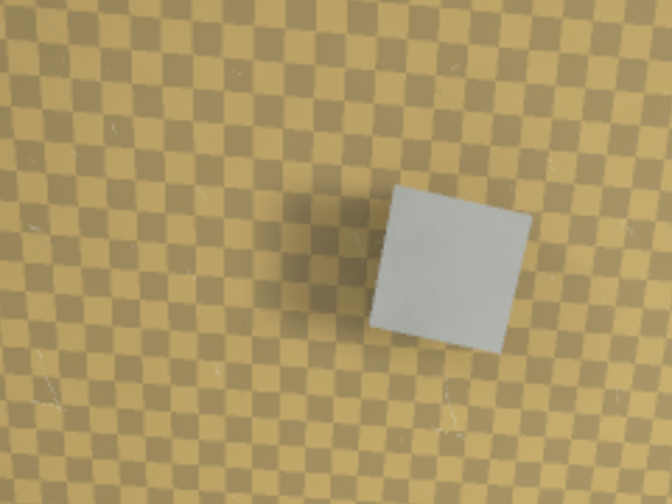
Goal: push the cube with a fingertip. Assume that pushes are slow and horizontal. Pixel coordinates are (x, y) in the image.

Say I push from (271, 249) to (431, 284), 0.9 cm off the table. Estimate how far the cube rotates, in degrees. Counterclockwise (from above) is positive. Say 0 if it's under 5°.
13

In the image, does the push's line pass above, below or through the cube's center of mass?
Below it

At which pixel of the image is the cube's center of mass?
(447, 269)

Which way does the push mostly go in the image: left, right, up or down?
right
